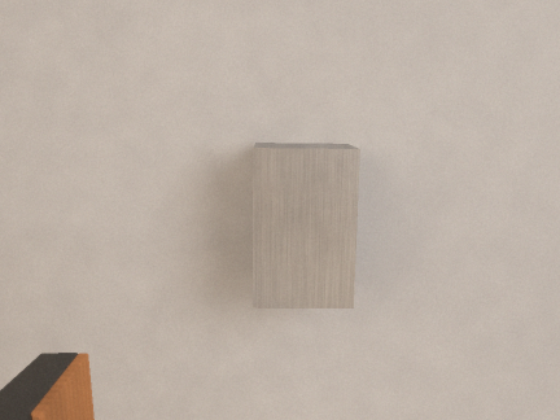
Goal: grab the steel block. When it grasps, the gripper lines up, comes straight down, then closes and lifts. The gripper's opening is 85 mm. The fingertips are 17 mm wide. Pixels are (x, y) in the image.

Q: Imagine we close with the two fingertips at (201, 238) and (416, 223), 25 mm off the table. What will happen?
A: It's held firmly, and lifts cleanly.
